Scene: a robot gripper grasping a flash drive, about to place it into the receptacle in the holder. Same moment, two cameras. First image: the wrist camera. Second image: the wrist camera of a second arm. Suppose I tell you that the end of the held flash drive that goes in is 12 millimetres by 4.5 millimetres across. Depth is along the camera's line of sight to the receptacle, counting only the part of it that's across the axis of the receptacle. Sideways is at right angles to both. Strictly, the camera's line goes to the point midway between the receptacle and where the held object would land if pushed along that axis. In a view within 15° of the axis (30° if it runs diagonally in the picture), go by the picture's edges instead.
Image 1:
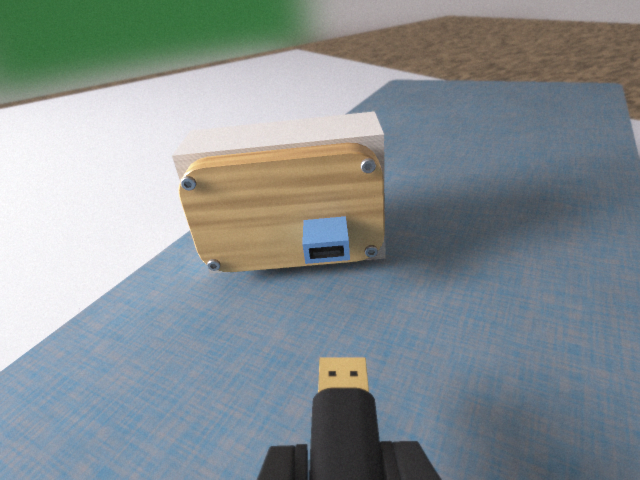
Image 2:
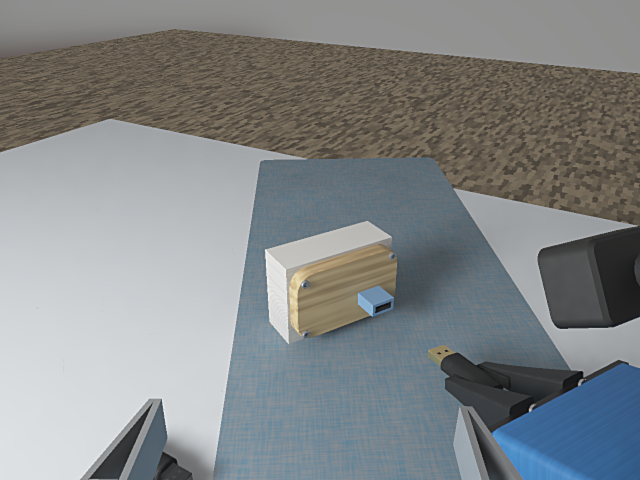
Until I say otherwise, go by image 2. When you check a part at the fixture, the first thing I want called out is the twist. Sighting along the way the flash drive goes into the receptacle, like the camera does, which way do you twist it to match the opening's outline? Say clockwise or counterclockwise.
counterclockwise

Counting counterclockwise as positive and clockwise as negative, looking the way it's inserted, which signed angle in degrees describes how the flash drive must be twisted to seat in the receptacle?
4°

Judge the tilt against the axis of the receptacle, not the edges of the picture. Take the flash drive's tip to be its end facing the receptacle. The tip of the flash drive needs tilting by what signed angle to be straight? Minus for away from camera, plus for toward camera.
+5°

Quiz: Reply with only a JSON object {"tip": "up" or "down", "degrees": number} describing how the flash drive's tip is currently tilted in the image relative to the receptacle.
{"tip": "down", "degrees": 2}

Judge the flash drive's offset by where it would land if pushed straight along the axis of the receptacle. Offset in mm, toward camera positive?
-4.0 mm
